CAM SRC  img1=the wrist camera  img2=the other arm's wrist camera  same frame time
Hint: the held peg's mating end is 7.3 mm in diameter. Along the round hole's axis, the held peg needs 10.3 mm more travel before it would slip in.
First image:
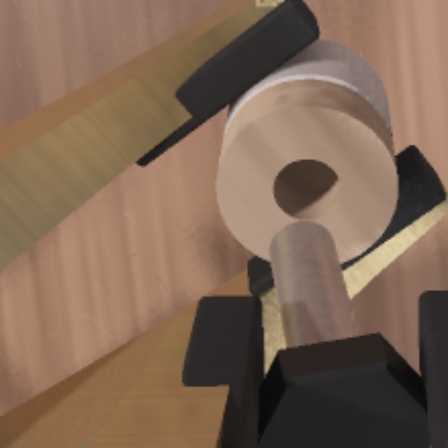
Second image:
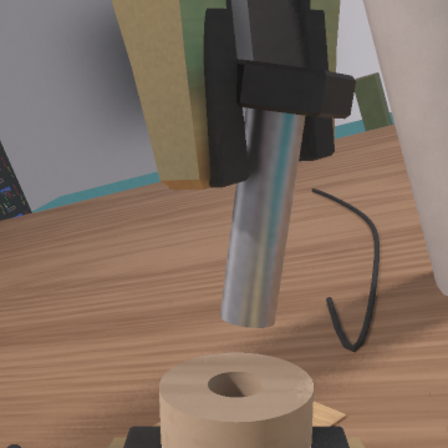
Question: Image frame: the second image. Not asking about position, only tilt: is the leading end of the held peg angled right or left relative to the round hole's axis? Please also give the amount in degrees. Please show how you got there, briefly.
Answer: Leading end at [247, 319]
30 mm back along its center line: [279, 81]
If it were straight, that would be at [248, 79]
The difference has a component of 31.7 px right
At about 8.44 px/mm, that's 31.7 / 8.44 = 3.8 mm
Its tail end leans asin(3.8 / 30) = 7° that way, so its leading end points left
So: left, 7°

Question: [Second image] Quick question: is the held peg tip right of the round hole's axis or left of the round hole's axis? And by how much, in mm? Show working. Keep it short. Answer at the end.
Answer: Leading end at [247, 319], round hole at [236, 384]
Gap along the axis ≈ 10.3 mm
Pushed straight in, it lands at [246, 389]
Its miss has a component of 10.5 px right
Scale that way ≈ 7.3 px/mm
Offset = 10.5 / 7.3 = 1.4 mm
So: right, 1.4 mm

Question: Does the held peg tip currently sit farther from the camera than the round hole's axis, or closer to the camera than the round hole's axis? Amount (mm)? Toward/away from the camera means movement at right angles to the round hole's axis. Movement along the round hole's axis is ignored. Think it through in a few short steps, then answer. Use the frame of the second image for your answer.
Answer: The second image: leading end at [247, 319], round hole at [236, 384]
The first image: leading end at [302, 249], round hole at [307, 190]
Let g be the gap along the axis, d the offset away from the second image's camera, and s the offset to the right in the second image
s ≈ 1.4 mm
In the second image it looks 8.5 mm out along the axis: 0.9 g + 0.44 d = 8.5
In the first image it looks -0.4 mm across the axis (right is positive): 0.79 d + 0.61 s = -0.4
Solving: g = 10.2 mm, d = -1.6 mm
So: closer, 1.6 mm

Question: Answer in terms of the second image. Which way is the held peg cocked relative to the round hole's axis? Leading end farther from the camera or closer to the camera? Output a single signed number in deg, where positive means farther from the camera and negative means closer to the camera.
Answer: -4
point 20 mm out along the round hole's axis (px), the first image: [305, 278]
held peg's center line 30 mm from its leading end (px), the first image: [342, 430]
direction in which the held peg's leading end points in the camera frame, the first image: [-0.14, -0.46, 0.88]
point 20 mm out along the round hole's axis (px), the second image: [236, 243]
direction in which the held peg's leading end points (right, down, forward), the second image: [-0.13, 0.95, 0.29]
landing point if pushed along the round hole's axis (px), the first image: [303, 206]
